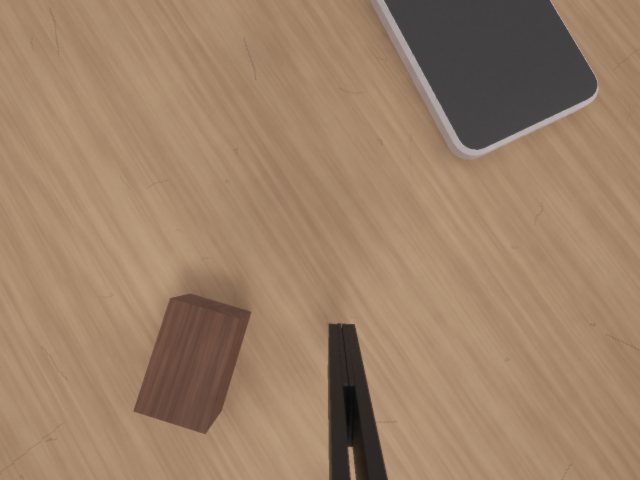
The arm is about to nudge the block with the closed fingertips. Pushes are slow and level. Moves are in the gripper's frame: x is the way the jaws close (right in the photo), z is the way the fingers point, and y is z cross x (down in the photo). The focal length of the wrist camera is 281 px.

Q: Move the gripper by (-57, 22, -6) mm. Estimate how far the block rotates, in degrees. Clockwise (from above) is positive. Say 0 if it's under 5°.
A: 23

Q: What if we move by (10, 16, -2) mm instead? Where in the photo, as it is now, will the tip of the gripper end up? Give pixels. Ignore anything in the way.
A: (363, 385)
